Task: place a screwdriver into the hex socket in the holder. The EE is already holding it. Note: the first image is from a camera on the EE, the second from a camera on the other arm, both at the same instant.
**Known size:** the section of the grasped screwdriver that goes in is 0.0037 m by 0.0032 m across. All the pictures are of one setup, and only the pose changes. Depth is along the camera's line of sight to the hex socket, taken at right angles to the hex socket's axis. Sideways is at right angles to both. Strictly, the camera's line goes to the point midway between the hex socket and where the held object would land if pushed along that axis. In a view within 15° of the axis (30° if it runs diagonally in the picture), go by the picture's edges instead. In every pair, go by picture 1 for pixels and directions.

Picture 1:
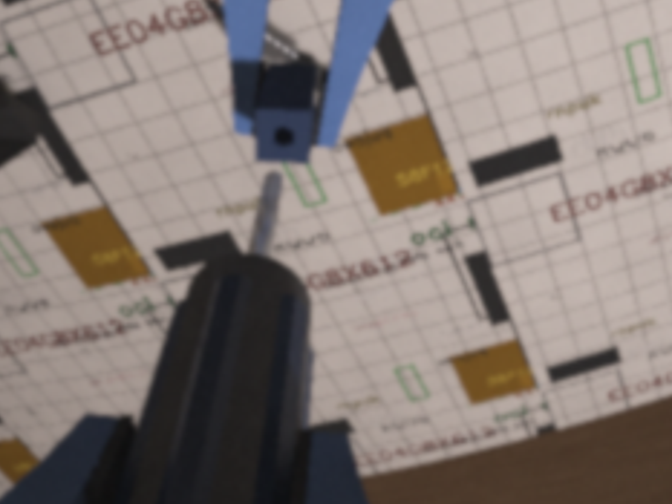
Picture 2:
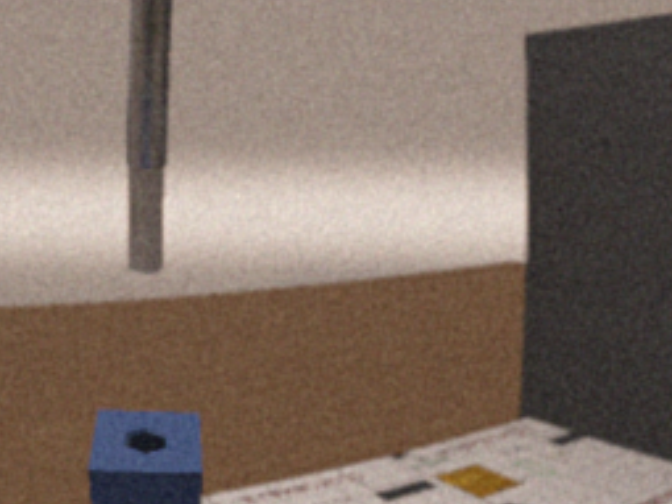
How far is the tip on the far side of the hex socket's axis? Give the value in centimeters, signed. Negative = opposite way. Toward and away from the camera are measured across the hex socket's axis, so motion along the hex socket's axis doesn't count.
0.0

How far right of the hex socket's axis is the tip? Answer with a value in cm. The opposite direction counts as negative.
0.0
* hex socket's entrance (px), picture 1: [282, 136]

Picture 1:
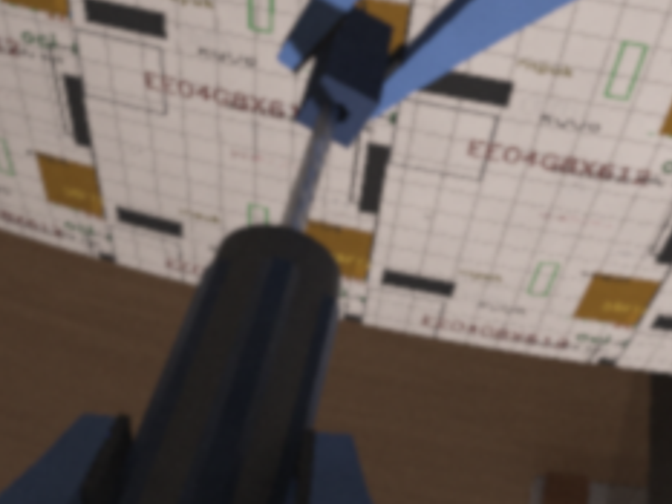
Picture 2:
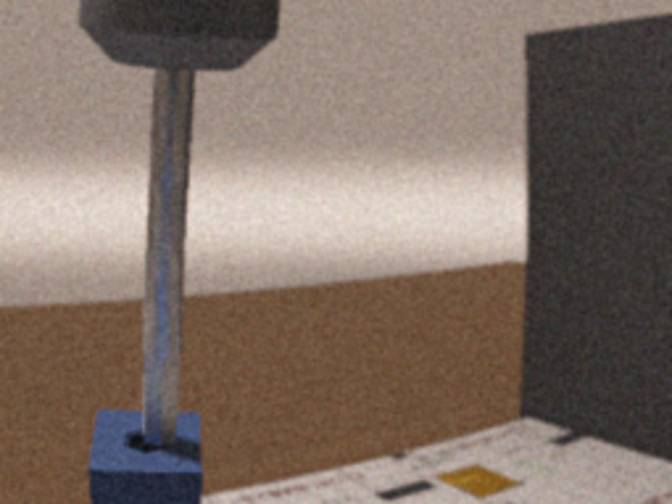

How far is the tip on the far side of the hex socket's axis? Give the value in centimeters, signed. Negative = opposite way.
0.0

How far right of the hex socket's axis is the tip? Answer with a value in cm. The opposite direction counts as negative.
-0.1
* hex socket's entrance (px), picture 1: [336, 113]

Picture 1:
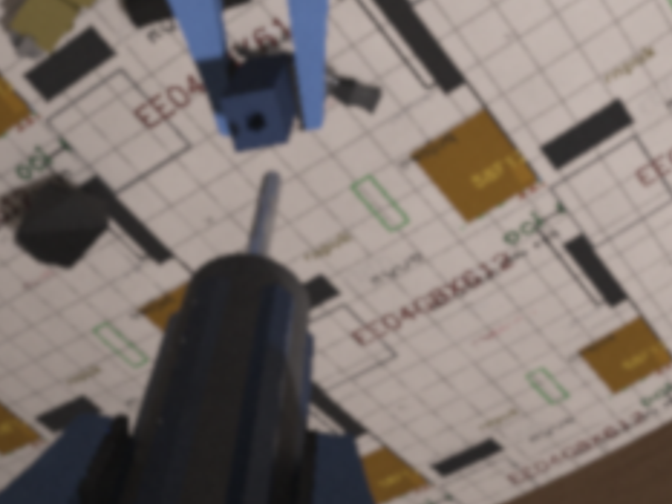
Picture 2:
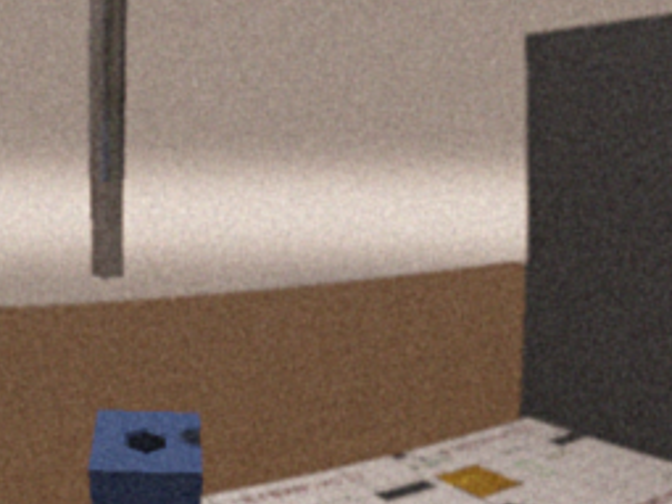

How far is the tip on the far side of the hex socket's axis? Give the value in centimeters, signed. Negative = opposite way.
0.3

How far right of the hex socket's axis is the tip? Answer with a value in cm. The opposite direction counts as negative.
0.7

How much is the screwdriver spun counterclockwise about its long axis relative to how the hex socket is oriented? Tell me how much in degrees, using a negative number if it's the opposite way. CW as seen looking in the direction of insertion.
1.1
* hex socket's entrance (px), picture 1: [254, 121]

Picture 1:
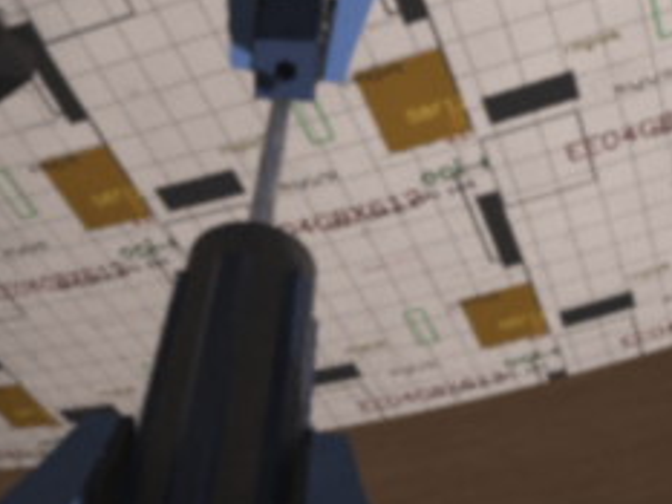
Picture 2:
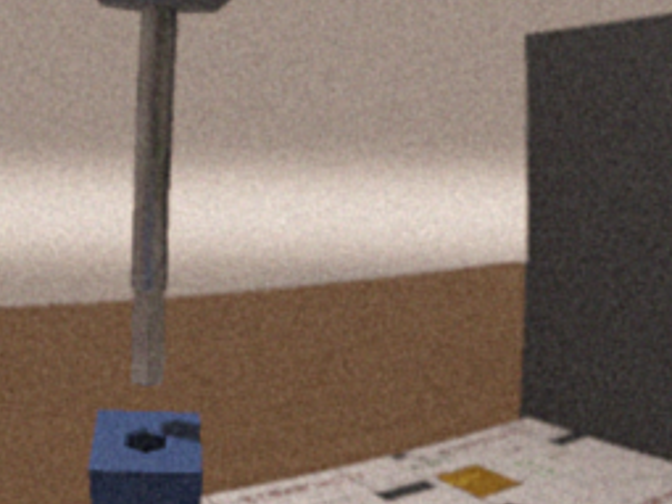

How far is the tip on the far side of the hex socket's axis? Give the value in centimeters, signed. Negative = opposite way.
0.4
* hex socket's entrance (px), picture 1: [284, 71]
